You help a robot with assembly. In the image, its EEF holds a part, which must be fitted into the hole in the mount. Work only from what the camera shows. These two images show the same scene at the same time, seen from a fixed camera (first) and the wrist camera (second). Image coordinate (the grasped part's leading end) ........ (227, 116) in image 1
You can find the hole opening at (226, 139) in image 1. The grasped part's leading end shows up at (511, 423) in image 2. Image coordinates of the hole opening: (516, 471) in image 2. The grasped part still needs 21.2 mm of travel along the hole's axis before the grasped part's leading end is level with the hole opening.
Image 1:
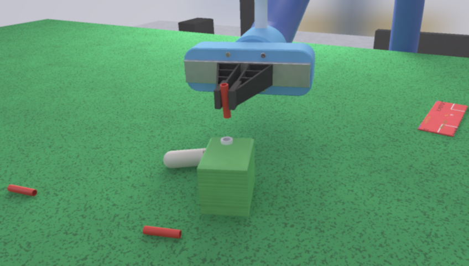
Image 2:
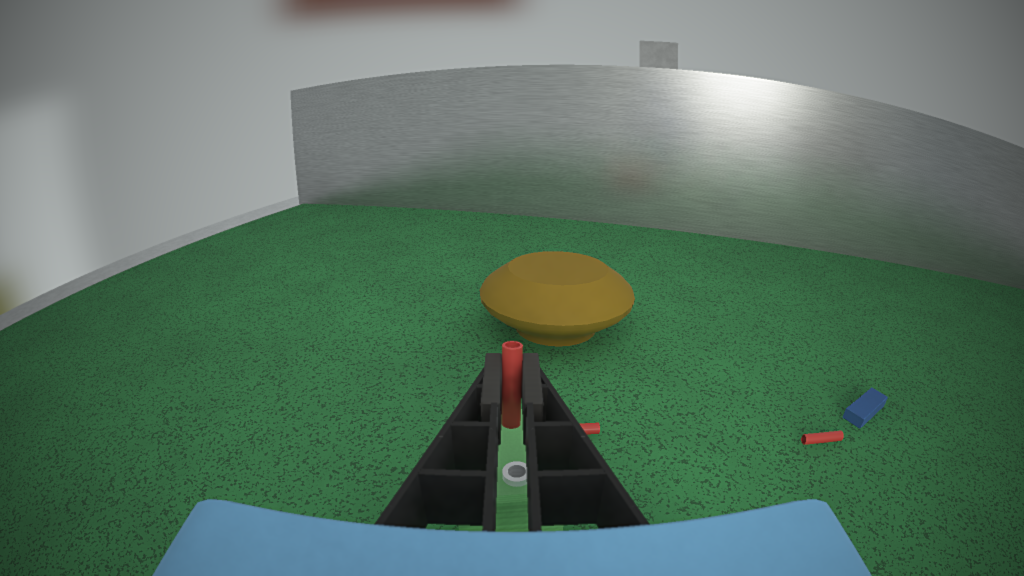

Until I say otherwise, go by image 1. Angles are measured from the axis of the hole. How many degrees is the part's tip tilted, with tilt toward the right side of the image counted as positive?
3°

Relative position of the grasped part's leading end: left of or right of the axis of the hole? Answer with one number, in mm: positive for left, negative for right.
-2

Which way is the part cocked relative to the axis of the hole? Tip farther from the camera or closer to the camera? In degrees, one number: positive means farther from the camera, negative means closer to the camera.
6

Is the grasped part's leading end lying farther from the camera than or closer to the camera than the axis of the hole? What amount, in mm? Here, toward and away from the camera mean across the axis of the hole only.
Closer, 2 mm

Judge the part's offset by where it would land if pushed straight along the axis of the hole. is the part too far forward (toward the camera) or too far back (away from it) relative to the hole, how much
too far forward, 2 mm
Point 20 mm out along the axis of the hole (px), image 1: (225, 117)
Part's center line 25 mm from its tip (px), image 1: (224, 88)
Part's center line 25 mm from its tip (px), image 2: (512, 354)
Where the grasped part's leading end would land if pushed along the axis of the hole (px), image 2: (511, 468)
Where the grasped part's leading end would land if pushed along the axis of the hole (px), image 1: (228, 140)
